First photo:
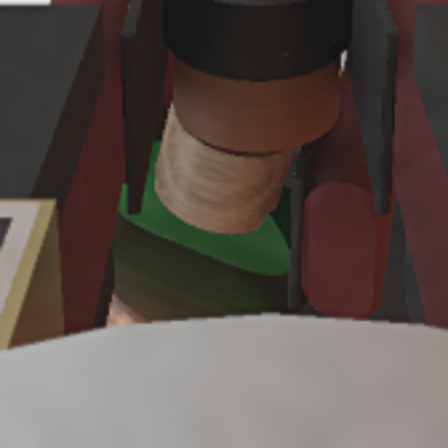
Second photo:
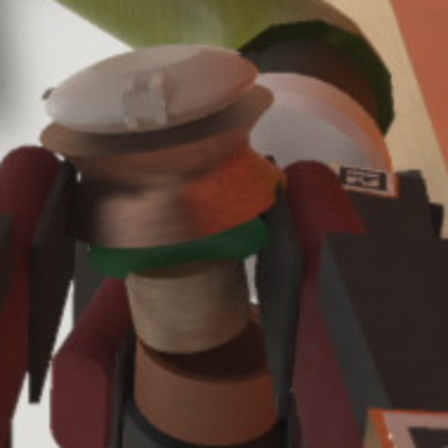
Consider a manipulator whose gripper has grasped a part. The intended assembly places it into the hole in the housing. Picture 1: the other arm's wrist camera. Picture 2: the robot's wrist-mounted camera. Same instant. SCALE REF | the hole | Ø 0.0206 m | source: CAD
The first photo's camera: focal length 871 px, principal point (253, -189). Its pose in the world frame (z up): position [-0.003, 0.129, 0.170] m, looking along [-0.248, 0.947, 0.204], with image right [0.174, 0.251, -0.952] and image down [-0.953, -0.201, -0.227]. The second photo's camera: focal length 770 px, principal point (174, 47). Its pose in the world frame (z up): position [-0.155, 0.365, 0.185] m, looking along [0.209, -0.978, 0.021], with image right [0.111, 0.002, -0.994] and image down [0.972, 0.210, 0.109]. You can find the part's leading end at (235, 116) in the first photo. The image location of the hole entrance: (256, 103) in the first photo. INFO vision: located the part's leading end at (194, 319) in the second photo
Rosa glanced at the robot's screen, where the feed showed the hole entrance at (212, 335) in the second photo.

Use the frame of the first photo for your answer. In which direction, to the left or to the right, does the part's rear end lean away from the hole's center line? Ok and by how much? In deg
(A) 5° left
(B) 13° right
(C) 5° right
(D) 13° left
D
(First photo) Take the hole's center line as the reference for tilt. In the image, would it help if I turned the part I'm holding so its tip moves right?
No
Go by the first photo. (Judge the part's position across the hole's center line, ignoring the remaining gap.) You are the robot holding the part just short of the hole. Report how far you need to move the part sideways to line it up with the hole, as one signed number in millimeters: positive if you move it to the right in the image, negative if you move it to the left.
+3.3 mm
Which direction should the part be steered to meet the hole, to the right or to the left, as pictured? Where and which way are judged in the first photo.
It should be steered to the right.
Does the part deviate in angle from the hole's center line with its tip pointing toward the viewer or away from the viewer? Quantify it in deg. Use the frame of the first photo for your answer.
2° toward
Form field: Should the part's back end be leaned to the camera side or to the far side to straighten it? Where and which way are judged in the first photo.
The back end should be leaned 2° to the camera side.
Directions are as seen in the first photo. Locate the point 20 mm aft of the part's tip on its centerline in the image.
(206, 223)
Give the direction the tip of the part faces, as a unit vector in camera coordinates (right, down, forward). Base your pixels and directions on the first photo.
[0.24, -0.94, -0.24]
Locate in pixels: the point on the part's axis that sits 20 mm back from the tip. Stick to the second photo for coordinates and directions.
(174, 210)
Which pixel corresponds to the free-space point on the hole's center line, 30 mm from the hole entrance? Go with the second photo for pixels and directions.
(225, 169)
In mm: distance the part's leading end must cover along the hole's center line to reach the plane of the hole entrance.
2.4 mm
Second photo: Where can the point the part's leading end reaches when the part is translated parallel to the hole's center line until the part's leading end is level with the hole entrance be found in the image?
(193, 331)
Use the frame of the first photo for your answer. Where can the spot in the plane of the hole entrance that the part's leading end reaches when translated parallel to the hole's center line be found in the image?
(235, 103)
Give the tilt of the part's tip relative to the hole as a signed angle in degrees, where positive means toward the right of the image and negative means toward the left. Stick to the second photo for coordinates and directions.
+13°
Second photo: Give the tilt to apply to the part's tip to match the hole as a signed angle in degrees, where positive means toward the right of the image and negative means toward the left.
-13°
